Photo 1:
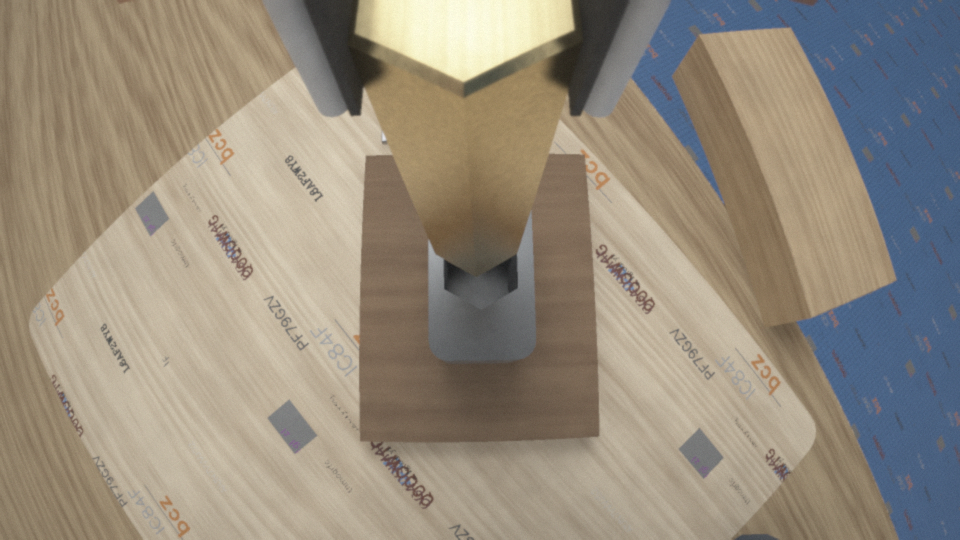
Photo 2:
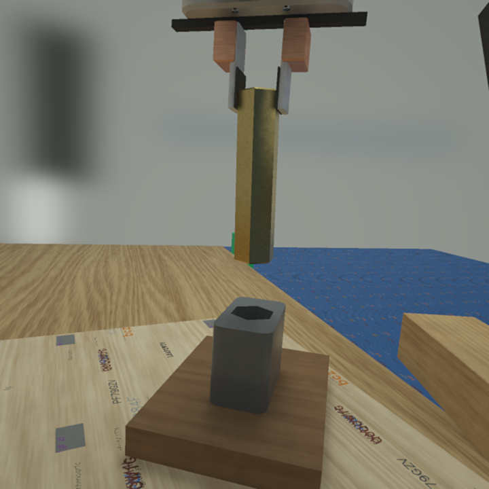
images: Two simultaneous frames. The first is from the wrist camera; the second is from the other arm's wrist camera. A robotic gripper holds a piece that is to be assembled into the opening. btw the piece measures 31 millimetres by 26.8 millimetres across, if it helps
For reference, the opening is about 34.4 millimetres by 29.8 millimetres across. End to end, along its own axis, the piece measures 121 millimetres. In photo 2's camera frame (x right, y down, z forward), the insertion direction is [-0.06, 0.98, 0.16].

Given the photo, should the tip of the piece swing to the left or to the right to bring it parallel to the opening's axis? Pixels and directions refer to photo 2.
left

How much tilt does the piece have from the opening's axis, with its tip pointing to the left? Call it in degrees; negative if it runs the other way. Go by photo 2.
-2

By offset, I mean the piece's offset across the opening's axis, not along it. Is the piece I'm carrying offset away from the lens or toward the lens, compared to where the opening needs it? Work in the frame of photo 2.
It's offset away from the lens.

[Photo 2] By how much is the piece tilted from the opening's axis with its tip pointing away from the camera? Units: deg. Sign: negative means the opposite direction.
1

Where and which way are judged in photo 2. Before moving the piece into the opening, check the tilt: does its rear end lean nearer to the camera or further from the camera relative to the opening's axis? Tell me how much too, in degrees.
1° nearer

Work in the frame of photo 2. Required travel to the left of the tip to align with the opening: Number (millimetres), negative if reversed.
-2

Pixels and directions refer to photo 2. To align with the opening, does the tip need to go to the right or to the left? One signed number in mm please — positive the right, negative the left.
2
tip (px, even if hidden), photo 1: (476,231)
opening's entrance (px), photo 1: (480,267)
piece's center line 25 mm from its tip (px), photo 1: (475,210)
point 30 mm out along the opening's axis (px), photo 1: (483,249)
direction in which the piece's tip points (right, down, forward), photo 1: [0.00, 0.17, 0.99]
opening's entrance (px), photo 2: (252,312)
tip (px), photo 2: (253,260)
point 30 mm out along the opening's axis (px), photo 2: (255,274)
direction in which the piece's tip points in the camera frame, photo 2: [-0.03, 0.98, 0.18]
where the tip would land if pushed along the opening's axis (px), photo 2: (250,310)
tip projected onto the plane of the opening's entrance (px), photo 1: (474,258)

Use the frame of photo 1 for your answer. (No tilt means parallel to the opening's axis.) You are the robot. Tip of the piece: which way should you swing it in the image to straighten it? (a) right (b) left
b

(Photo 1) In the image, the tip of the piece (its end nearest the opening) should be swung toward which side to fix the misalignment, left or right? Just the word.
left
